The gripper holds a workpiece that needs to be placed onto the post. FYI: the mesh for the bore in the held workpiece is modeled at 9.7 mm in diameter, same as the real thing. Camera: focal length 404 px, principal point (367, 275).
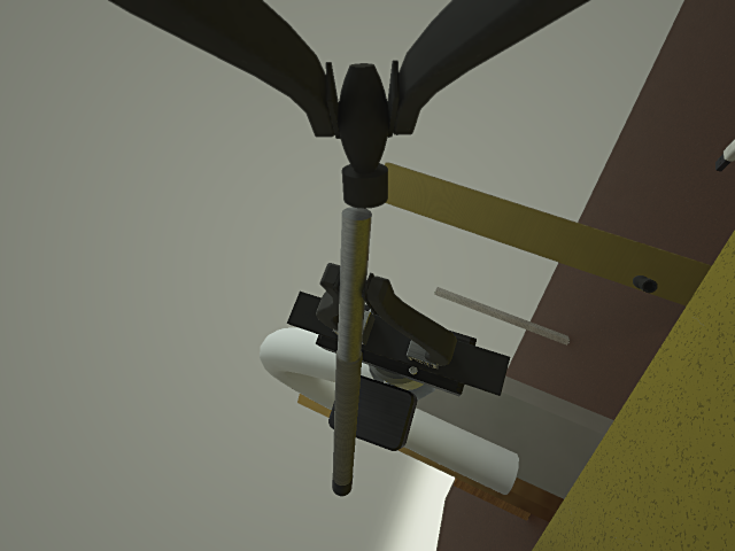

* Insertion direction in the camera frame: [-0.06, 0.82, 0.58]
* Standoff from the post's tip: 3 mm
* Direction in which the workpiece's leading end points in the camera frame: [0.02, 0.82, 0.57]
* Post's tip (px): (356, 213)
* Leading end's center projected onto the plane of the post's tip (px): (365, 209)
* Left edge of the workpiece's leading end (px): (343, 199)
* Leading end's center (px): (365, 199)
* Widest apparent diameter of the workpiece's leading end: 44 px
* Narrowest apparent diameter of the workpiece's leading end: 19 px
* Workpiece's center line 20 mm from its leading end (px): (363, 130)
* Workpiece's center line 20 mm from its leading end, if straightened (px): (370, 130)
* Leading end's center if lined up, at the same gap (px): (357, 202)
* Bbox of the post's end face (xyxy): [341, 206, 371, 220]
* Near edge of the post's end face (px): (356, 220)
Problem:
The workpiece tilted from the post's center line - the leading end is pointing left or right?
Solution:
Right
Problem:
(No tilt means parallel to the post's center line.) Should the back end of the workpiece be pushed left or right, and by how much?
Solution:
Right, 5°
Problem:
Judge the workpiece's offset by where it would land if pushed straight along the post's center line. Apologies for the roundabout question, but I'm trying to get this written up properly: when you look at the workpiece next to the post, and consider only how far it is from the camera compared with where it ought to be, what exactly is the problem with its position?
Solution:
It's too far from the camera
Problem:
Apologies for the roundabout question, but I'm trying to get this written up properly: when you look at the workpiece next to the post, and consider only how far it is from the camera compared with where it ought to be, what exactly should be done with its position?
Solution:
Move it closer to the camera
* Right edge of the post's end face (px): (371, 214)
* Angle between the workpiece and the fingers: 56°
